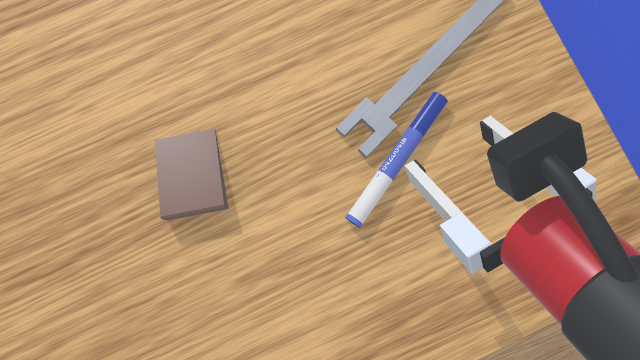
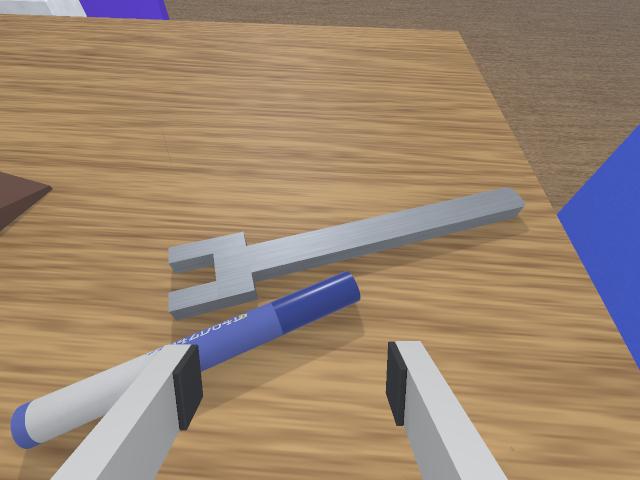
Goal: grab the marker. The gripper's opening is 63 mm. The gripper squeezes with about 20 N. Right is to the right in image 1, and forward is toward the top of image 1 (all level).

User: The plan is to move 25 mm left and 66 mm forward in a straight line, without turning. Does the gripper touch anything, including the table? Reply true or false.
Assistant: false
